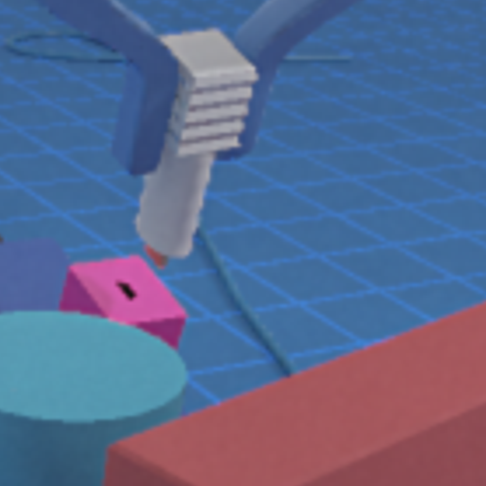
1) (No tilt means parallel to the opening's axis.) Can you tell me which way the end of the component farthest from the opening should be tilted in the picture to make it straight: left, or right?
Right
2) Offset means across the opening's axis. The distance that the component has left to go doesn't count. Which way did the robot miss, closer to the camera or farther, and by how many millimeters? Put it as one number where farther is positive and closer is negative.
-3.6 mm
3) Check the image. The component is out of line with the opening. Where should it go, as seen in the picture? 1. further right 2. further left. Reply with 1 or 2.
2
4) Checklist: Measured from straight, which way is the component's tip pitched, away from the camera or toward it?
The tip is pitched 3.6° away from the camera.
